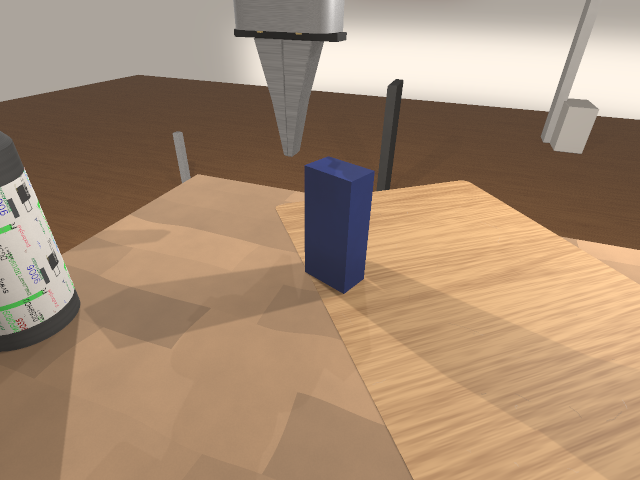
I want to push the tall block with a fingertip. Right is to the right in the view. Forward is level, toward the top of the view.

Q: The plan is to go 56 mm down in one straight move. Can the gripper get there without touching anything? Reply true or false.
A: true
